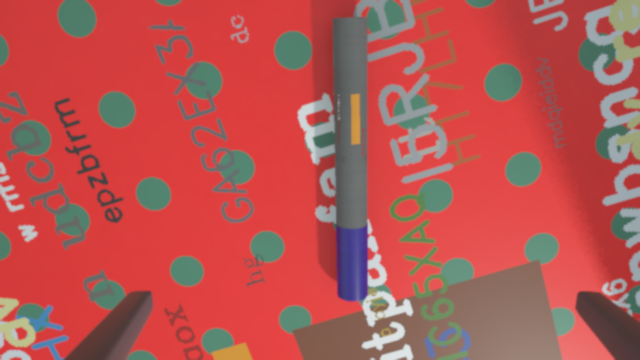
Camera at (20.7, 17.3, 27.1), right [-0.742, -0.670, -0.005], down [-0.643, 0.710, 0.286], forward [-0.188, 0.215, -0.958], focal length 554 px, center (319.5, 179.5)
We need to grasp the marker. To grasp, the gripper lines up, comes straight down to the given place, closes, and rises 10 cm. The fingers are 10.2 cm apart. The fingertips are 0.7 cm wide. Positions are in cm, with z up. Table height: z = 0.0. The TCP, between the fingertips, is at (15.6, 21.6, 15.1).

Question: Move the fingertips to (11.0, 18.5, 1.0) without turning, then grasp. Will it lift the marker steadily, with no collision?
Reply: No
